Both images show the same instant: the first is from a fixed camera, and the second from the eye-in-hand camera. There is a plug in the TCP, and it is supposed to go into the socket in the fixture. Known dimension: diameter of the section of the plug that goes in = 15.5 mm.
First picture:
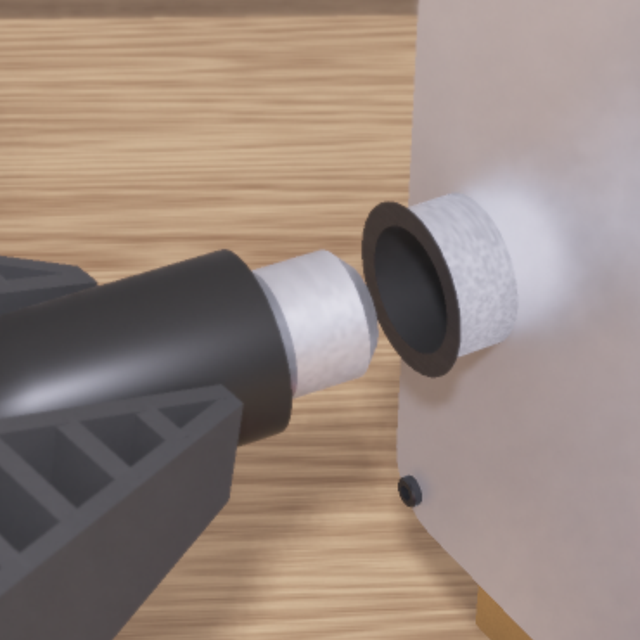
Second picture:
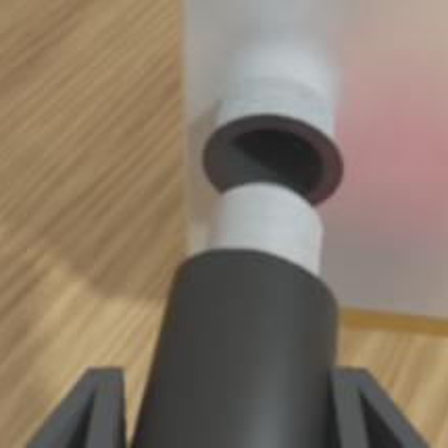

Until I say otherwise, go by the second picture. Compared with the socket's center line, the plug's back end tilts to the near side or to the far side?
far side
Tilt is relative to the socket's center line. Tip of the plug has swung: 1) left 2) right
2
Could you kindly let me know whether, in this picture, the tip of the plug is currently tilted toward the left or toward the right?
The tip is tilted toward the right.
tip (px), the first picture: (357, 308)
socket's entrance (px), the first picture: (410, 290)
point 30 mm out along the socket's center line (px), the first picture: (189, 364)
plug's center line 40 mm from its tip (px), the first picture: (39, 407)
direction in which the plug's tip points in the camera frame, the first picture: [0.87, -0.32, 0.38]
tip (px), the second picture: (269, 207)
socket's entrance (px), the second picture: (272, 165)
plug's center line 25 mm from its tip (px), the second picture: (239, 392)
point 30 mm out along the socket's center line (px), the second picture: (257, 367)
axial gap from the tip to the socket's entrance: 7.5 mm
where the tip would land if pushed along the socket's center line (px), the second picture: (272, 165)
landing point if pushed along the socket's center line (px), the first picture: (410, 290)
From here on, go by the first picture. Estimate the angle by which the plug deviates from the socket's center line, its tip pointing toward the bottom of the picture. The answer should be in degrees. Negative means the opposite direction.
1
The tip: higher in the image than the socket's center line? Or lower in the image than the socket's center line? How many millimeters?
0.0 mm
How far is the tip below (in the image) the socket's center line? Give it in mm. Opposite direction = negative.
0.0
